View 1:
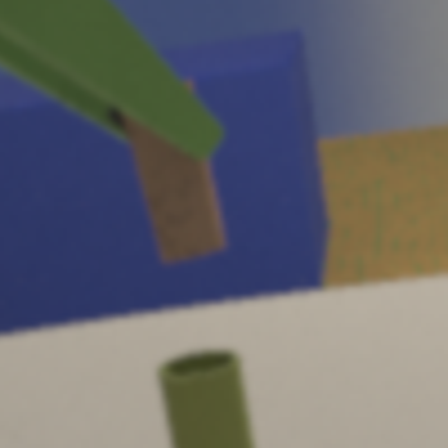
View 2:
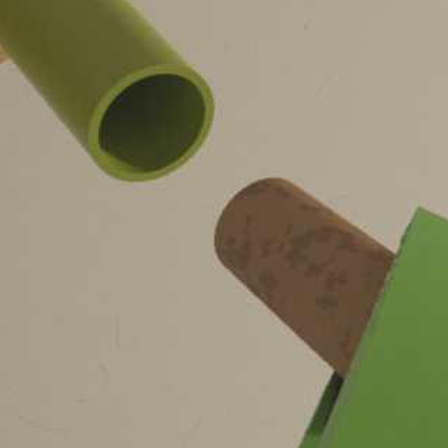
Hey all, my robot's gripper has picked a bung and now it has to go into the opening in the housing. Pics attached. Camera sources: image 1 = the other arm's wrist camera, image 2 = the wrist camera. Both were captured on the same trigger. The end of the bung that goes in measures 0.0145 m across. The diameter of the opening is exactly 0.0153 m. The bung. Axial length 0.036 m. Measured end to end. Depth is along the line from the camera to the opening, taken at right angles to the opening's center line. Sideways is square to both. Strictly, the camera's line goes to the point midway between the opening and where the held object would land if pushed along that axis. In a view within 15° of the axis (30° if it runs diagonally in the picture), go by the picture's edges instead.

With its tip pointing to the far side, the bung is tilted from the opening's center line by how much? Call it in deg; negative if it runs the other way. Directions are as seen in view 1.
-7
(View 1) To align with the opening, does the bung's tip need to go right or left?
left
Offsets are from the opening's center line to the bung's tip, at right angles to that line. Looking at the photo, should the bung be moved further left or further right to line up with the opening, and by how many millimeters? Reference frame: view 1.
Further left, 2.9 mm
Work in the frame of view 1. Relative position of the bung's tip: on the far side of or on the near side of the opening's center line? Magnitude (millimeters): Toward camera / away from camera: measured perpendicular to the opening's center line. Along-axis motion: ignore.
far side, 1.3 mm
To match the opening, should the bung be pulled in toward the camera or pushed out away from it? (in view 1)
Pulled in
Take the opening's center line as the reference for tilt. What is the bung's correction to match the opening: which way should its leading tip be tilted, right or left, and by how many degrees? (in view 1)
Left, 4 degrees
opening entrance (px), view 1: (198, 363)
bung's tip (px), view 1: (193, 253)
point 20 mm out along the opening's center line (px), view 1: (182, 273)
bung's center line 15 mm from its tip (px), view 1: (177, 184)
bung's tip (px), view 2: (261, 226)
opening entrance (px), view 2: (153, 124)
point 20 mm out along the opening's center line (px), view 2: (227, 208)
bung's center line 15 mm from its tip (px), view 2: (331, 283)
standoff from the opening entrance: 23.4 mm
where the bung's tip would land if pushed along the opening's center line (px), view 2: (173, 128)
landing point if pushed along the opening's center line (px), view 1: (212, 359)
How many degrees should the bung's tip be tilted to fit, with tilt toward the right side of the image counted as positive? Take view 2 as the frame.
6°
